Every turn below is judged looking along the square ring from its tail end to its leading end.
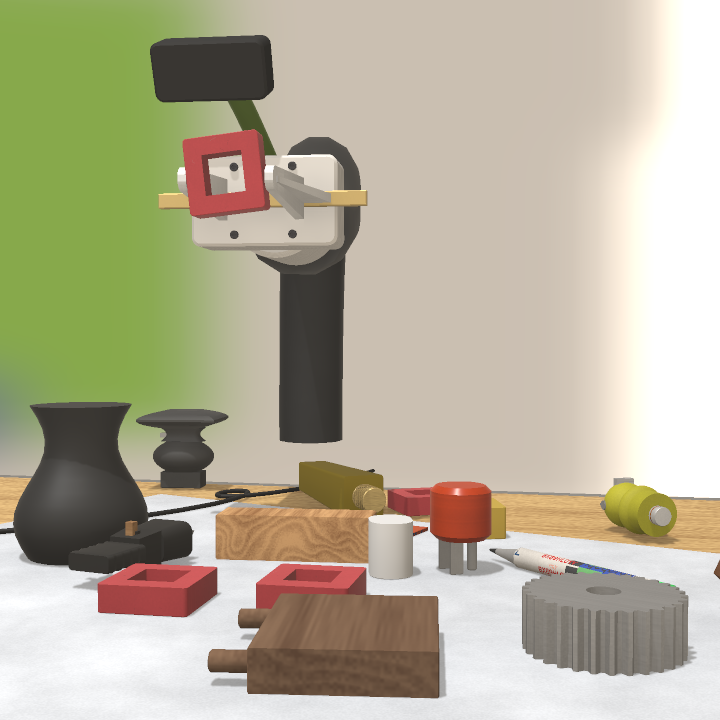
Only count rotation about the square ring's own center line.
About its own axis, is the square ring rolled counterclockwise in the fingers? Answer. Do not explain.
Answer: No

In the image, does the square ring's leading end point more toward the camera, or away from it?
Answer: Toward

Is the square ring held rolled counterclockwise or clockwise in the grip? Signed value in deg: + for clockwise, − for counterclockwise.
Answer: +6
